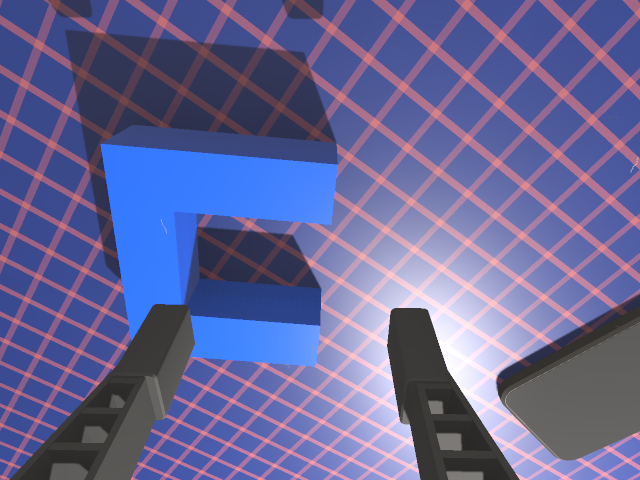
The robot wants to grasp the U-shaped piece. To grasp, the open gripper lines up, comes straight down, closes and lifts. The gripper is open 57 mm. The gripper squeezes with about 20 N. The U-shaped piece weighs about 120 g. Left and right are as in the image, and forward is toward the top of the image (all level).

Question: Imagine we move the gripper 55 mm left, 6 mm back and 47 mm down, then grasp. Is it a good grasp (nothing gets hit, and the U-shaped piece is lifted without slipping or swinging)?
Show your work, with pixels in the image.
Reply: Open fingertips: [88, 260] and [232, 262]
Their height above the table: 23 mm
Way in: clear.
The fingers overlap it by 4 mm from their tips.
Width at the pads: 23 mm
Once gripped, the pads press on it head-on.
Weight: about 120 g
Center of mass: [214, 251], 22 mm horizontally from the middle of where it's gripped
The pads can hold that.
Answer: Yes
